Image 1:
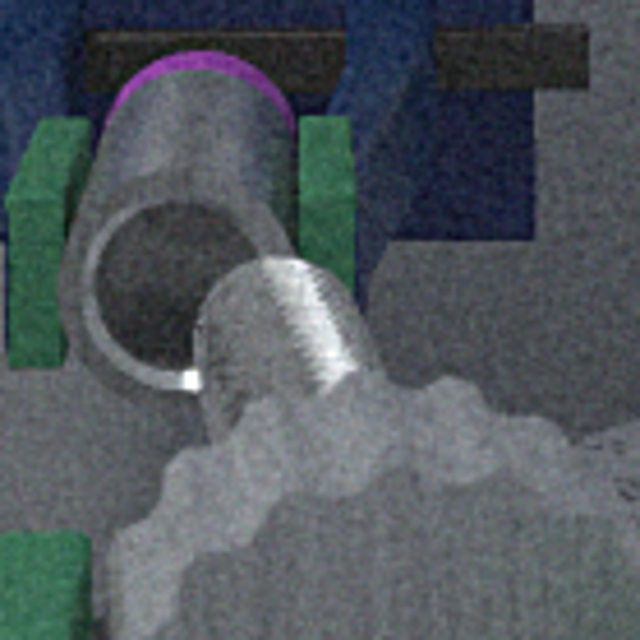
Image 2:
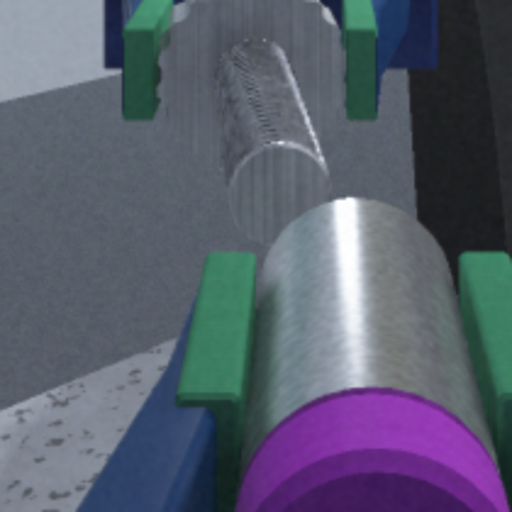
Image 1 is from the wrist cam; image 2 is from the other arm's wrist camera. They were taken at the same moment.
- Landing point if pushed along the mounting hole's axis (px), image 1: [278, 256]
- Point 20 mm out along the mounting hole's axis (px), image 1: [167, 361]
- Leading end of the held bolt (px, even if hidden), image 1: [276, 339]
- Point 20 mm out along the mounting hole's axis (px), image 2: [351, 231]
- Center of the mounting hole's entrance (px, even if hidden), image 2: [355, 296]
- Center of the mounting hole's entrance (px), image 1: [178, 291]
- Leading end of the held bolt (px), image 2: [280, 195]
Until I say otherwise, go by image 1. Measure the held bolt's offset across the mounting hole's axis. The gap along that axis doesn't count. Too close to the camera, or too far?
Too close.
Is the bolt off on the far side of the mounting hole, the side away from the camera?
No
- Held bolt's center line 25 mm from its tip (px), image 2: [267, 138]
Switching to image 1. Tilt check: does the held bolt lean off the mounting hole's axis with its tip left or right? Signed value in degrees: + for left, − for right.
+6.5
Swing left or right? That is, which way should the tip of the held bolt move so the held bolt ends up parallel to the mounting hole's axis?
Right
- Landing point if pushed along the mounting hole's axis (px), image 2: [274, 268]
